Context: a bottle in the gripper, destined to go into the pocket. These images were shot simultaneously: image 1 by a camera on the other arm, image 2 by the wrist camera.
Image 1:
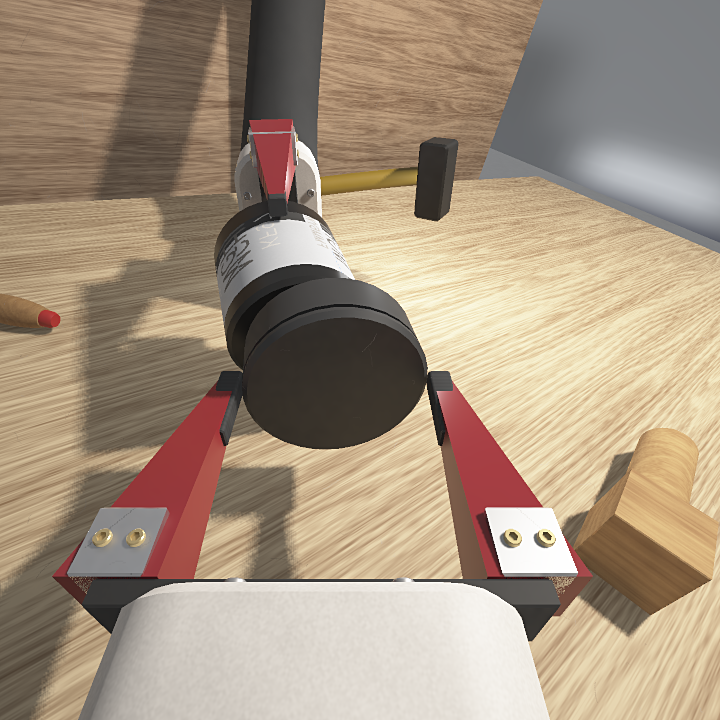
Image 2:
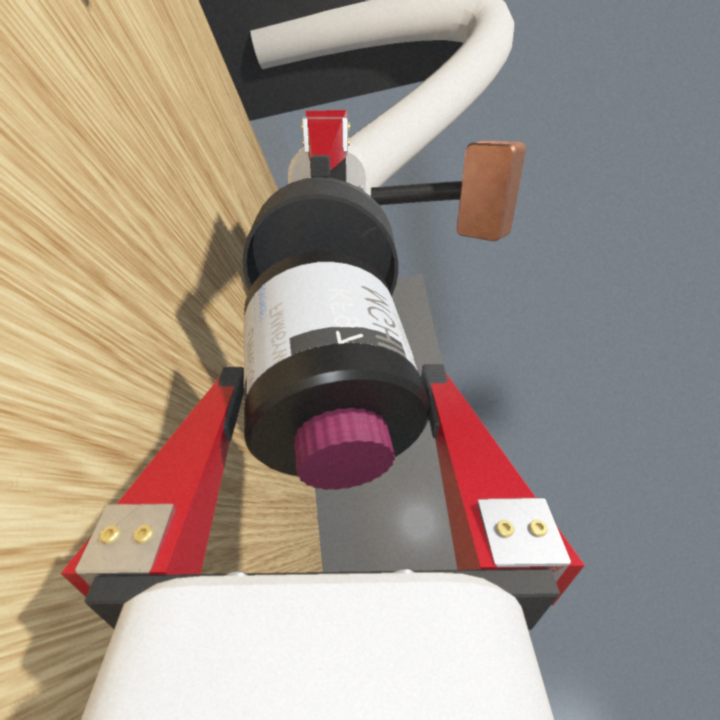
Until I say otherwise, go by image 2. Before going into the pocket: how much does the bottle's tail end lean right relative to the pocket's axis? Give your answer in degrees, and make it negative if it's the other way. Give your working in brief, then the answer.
Leading end at (318, 310)
50 mm back along its center line: (334, 399)
If it were straight, that would be at (311, 388)
The difference has a component of 24.5 px right
At about 2.75 px/mm, that's 24.5 / 2.75 = 8.9 mm
Its tail end leans asin(8.9 / 50) = 10° that way, so its leading end points left
=> 10
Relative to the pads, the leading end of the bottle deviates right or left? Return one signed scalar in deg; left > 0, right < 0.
9
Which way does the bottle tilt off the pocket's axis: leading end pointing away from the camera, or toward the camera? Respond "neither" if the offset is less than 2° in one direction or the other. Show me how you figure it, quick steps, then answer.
If it were straight, the bottle would be seen about 34° from end-on
It's seen about 42° from end-on
Its tail end leans 42 - 34 = 8° away from the camera, so its leading end points toward the camera
=> Toward
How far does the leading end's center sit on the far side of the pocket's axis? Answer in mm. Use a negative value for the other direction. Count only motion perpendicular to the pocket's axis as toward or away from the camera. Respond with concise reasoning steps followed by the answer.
Image 2: leading end at (318, 310), pocket at (321, 273)
Image 1: leading end at (302, 338), pocket at (331, 353)
Let g be the gap along the axis, d the offset away from image 2's camera, and s the offset to the right in image 2
s ≈ 0.5 mm
In image 2 it looks 16.6 mm out along the axis: 0.48 g + 0.88 d = 16.6
In image 1 it looks 8.8 mm out along the axis: 0.63 g - 0.02 d + 0.78 s = 8.8
Solving: g = 13.7 mm, d = 11.4 mm
=> 11.4
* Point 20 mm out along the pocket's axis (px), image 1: (326, 326)
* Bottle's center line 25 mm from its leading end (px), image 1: (291, 302)
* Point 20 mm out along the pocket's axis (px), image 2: (318, 296)
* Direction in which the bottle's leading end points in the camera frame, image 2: [-0.17, -0.74, 0.65]
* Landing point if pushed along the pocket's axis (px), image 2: (320, 294)
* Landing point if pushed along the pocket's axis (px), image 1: (304, 357)
